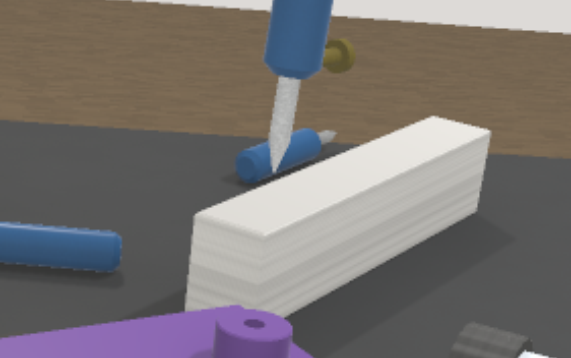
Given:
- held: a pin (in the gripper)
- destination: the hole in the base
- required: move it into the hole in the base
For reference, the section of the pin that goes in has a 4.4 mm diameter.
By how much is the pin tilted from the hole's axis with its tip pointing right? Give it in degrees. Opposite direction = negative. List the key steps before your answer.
Tip at (274, 171)
30 mm back along its center line: (299, 24)
If it were straight, that would be at (292, 24)
The difference has a component of 6.4 px right
At about 5.11 px/mm, that's 6.4 / 5.11 = 1.3 mm
Its tail end leans asin(1.3 / 30) = 2° that way, so its tip points left
=> -2
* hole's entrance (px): (254, 323)
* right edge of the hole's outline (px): (265, 325)
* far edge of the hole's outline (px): (255, 319)
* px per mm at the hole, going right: 4.7
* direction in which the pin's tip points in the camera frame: [-0.14, 0.93, 0.35]
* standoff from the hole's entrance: 34.2 mm
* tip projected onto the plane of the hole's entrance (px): (254, 324)
